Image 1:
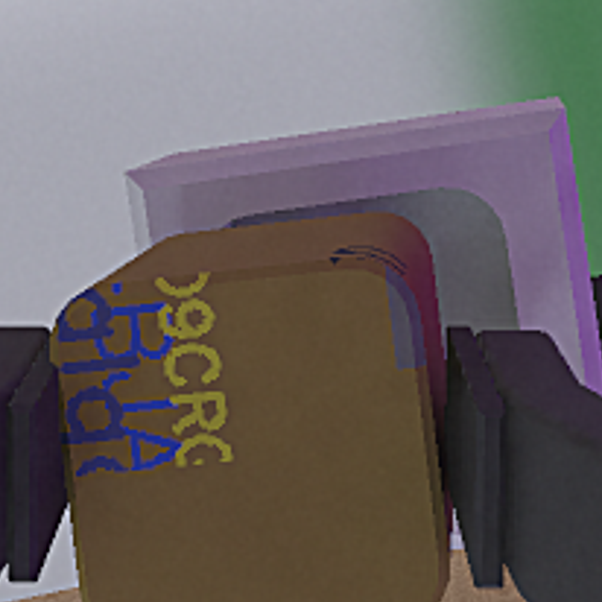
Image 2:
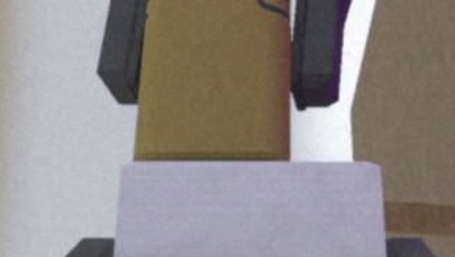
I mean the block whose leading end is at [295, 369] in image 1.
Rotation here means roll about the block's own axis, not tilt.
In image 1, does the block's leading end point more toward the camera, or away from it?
away
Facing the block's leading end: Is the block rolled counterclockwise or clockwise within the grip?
clockwise
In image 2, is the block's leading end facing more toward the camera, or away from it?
toward
